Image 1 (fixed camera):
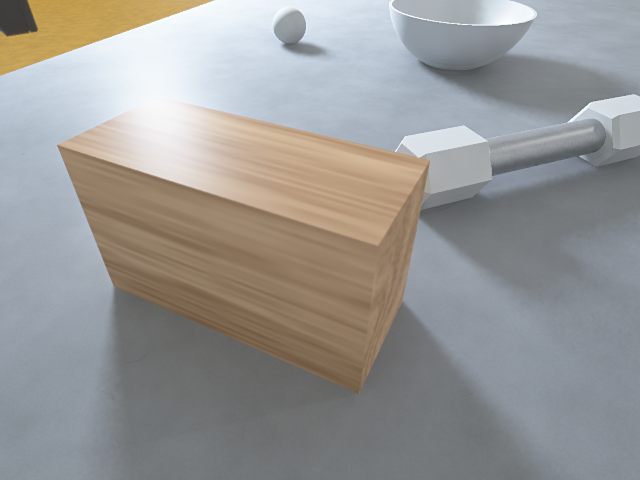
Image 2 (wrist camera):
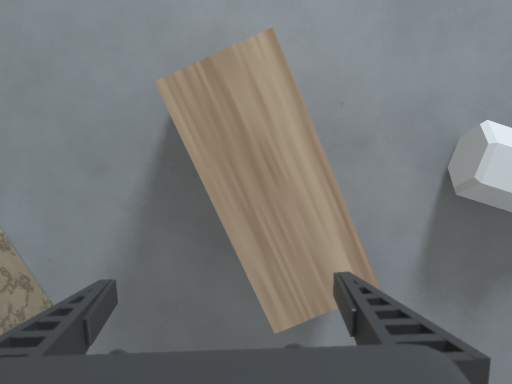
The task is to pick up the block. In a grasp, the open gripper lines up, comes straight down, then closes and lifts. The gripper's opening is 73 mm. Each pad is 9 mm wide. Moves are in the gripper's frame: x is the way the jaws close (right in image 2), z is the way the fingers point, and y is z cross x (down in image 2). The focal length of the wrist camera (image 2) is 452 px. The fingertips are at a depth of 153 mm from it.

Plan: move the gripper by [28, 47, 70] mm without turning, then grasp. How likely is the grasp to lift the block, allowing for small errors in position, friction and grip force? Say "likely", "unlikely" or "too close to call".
unlikely

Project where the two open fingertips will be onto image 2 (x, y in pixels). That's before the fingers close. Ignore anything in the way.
[219, 316] and [361, 312]

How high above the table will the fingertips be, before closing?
61 mm

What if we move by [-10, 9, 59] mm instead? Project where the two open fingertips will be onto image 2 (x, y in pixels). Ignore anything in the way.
[133, 255] and [288, 250]

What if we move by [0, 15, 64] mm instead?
[157, 264] and [308, 259]

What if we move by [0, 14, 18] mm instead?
[133, 305] and [324, 299]

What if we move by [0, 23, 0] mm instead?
[123, 351] and [332, 344]

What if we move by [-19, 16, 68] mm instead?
[120, 264] and [268, 259]
